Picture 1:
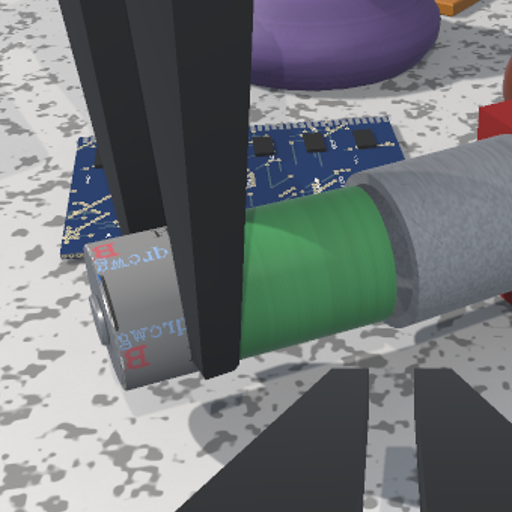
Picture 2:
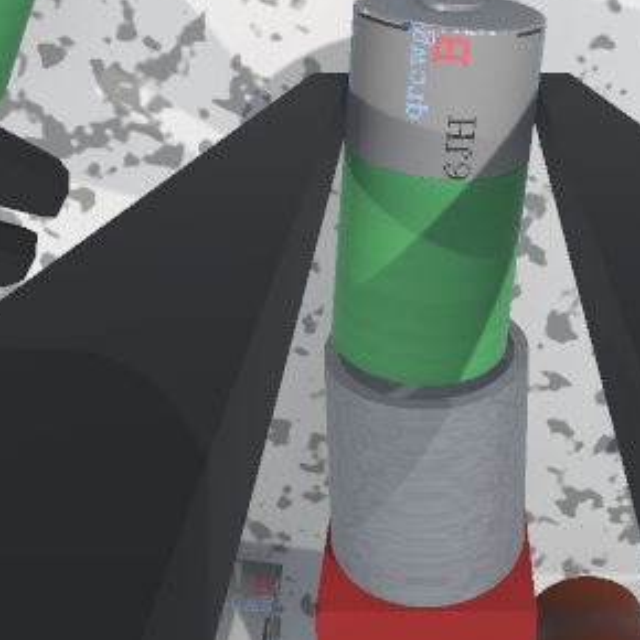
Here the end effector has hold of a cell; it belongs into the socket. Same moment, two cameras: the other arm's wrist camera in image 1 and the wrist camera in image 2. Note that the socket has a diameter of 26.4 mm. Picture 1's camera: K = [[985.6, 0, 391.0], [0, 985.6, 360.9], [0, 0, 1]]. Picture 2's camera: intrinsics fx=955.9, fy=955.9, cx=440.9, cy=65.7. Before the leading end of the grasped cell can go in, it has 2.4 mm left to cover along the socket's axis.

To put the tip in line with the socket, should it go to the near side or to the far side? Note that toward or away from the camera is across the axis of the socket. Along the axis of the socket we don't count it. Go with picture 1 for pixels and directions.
far side
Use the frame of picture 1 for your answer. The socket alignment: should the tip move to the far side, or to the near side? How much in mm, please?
far side, 2 mm
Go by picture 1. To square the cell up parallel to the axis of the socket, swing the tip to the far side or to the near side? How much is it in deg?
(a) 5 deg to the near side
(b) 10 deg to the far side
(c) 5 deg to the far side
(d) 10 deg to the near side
c
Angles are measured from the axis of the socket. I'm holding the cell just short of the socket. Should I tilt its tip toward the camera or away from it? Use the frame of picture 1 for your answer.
Away from the camera.
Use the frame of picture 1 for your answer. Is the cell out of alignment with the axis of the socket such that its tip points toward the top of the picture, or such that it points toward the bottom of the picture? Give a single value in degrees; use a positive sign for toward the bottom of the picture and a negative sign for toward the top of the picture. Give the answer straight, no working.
3
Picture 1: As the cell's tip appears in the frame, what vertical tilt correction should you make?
Tip tilted up
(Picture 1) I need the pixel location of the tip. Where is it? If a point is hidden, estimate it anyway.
[369, 253]
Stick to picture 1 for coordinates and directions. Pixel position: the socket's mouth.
[377, 251]
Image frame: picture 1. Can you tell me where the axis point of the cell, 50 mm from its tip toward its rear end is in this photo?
[103, 318]
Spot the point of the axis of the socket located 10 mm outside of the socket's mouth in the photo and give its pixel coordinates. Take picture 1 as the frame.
[330, 265]
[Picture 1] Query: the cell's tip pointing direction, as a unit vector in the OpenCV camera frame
[0.91, -0.26, 0.33]
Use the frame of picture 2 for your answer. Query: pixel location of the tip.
[418, 335]
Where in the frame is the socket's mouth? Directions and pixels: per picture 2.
[426, 346]
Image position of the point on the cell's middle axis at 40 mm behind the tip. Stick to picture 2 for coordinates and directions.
[443, 77]
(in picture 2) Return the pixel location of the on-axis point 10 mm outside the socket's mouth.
[426, 286]
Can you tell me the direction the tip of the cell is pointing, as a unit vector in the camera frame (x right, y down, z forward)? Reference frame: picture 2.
[-0.09, 0.96, 0.27]
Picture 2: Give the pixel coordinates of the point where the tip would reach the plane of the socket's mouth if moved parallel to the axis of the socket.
[418, 349]
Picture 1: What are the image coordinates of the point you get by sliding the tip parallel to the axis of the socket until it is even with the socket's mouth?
[380, 250]
